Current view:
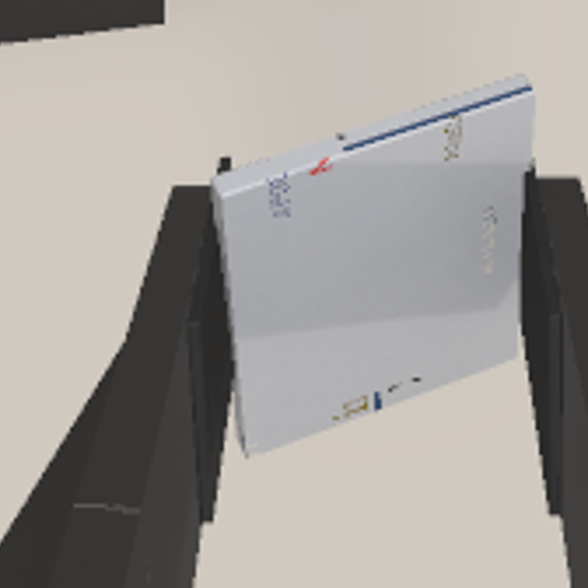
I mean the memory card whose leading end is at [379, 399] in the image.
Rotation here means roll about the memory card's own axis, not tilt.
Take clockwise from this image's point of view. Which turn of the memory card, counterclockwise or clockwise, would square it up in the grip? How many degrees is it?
23.5° clockwise
